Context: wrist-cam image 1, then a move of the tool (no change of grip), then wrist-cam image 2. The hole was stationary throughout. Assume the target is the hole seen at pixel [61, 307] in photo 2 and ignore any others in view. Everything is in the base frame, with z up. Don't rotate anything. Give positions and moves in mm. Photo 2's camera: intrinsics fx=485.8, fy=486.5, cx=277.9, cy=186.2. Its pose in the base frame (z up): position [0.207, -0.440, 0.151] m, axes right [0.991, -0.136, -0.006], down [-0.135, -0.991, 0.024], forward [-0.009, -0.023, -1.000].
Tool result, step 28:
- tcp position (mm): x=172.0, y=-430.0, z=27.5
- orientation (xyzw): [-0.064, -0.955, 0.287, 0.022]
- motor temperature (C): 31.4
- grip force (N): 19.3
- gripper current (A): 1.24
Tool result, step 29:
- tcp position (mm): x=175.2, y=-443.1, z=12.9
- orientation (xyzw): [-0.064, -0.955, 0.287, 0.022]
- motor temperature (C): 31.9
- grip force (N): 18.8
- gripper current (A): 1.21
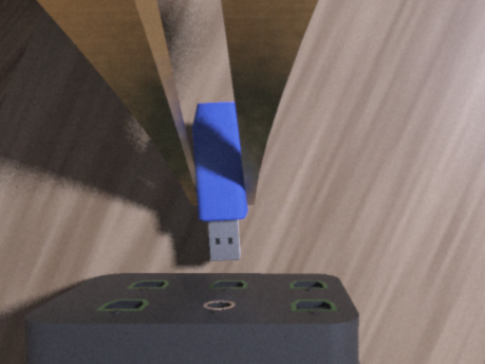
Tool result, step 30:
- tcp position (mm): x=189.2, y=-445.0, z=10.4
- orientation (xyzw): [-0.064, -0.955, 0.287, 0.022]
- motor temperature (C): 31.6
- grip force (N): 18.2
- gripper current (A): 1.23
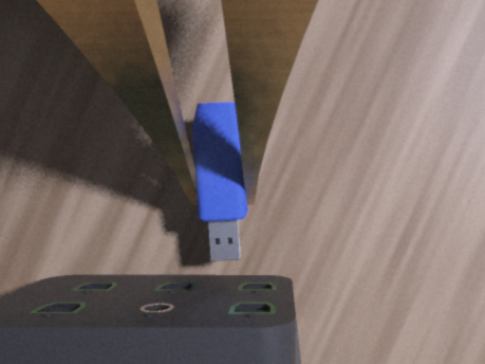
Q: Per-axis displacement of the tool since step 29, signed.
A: x=14.0, y=-1.9, z=-2.5
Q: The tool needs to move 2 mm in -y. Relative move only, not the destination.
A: x=0.0, y=-2.0, z=0.0
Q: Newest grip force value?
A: 18.2 N
